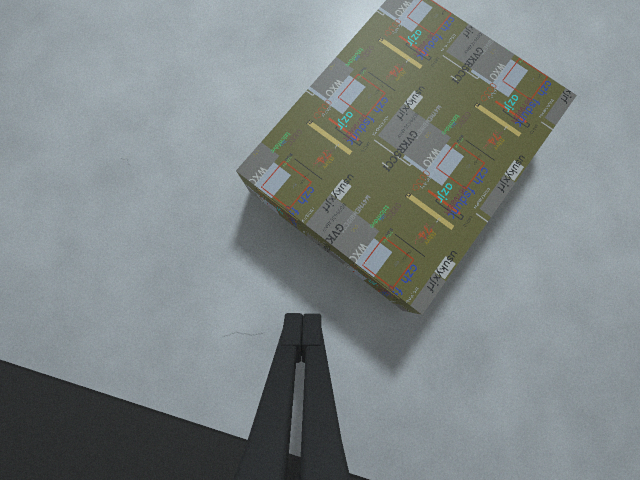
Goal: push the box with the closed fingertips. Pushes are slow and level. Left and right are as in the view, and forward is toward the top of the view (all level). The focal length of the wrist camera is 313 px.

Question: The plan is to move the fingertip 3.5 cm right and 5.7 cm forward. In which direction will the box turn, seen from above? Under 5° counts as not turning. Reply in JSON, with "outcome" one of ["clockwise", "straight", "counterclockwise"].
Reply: {"outcome": "straight"}

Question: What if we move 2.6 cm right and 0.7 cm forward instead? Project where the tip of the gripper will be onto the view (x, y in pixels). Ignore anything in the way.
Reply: [357, 308]
